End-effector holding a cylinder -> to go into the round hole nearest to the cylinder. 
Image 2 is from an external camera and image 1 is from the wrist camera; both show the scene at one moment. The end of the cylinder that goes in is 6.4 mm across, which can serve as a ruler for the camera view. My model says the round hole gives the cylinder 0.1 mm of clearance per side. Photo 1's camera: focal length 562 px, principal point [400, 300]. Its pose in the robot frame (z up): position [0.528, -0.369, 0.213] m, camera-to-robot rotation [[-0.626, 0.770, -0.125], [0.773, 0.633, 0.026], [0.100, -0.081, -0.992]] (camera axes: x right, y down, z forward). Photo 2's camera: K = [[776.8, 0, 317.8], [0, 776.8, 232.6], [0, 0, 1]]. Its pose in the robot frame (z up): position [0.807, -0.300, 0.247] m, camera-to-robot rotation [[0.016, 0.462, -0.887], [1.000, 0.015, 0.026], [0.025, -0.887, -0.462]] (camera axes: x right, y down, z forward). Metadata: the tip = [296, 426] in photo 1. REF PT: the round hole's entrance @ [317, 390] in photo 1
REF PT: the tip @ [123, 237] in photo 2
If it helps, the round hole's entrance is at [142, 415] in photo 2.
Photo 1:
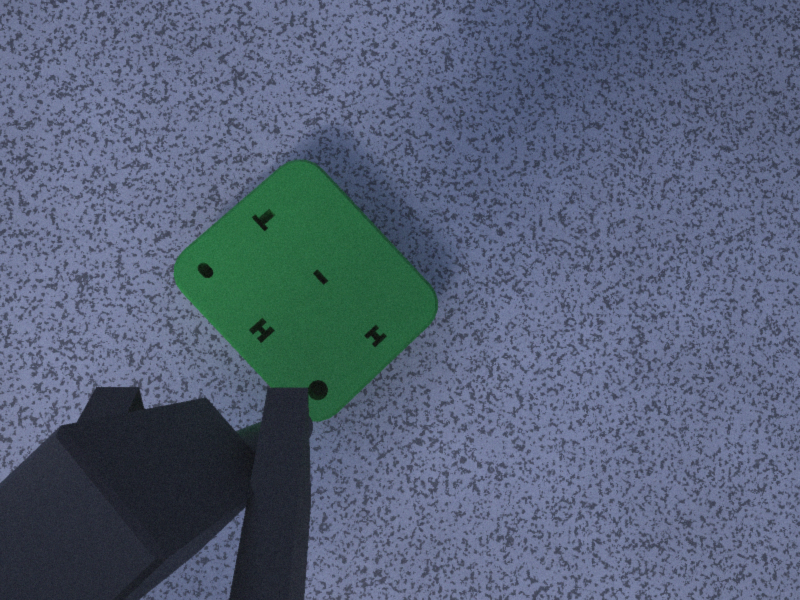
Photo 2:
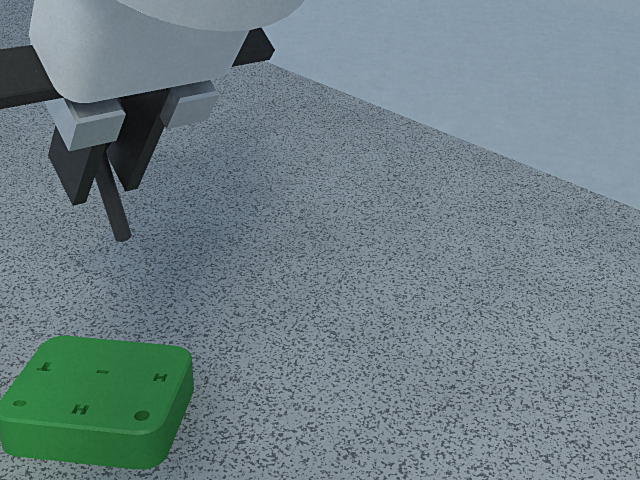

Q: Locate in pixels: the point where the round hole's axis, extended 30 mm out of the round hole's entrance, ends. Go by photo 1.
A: [313, 398]
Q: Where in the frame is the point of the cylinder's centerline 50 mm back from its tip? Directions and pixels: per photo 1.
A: [153, 498]
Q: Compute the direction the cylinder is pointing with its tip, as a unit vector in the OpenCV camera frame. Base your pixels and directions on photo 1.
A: [0.09, 0.09, 0.99]
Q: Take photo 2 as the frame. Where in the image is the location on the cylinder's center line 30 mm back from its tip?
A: [101, 169]
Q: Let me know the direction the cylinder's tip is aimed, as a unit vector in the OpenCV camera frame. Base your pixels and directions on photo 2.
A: [0.12, 0.82, 0.55]
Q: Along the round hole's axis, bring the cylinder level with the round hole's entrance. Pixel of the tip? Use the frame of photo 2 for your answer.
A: [141, 415]
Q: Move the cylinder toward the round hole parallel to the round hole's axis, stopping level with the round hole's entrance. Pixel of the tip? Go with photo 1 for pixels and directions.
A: [317, 389]
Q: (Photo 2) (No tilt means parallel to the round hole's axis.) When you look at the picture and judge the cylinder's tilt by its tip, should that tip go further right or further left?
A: The tip should go further left.
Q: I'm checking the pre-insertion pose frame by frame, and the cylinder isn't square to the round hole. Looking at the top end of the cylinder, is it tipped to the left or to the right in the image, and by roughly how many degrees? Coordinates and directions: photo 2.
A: To the left, about 10°
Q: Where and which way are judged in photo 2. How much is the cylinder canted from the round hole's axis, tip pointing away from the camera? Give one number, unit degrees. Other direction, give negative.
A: 4
